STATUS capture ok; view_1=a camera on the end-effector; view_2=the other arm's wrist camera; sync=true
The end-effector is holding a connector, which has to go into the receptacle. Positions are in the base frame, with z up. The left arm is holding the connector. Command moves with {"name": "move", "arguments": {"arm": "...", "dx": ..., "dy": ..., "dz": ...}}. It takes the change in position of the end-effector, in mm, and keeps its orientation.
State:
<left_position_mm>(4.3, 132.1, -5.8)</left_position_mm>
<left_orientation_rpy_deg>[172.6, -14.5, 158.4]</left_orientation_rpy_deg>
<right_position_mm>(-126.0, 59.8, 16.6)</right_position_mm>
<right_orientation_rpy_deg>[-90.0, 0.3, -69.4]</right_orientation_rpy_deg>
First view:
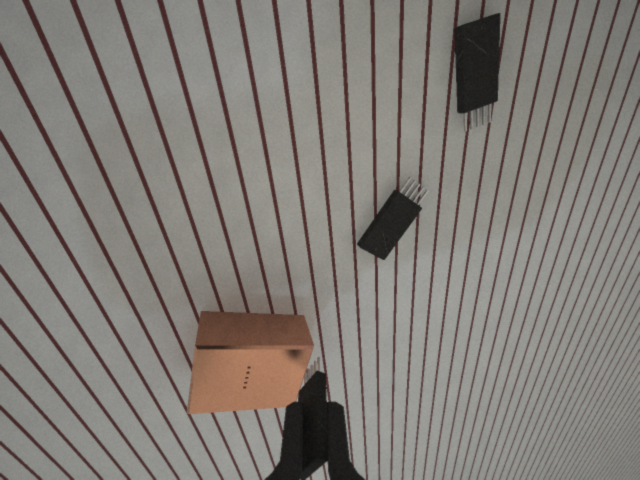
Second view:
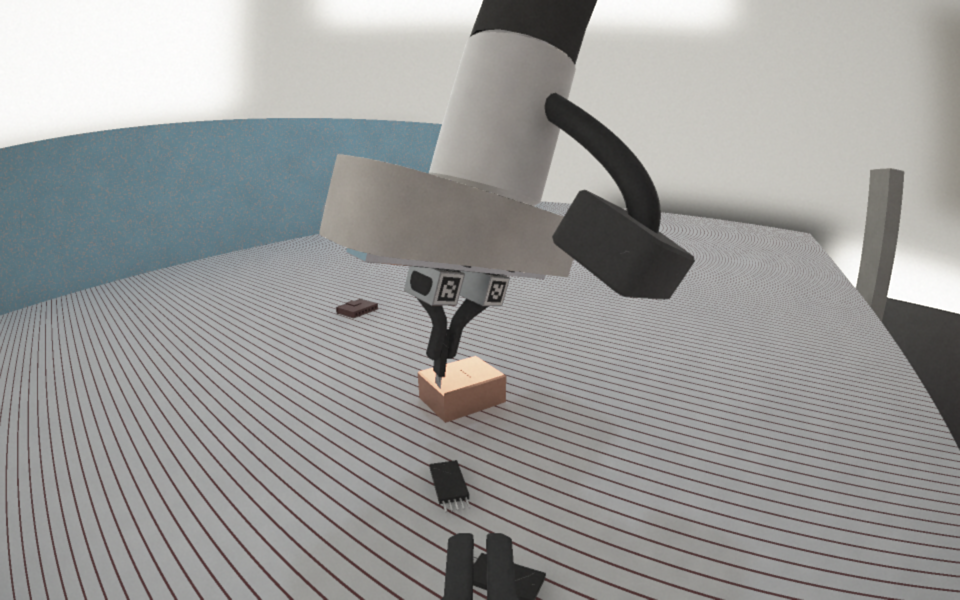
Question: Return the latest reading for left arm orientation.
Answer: [172.6, -14.5, 158.4]
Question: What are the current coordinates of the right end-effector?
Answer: (-126.0, 59.8, 16.6)
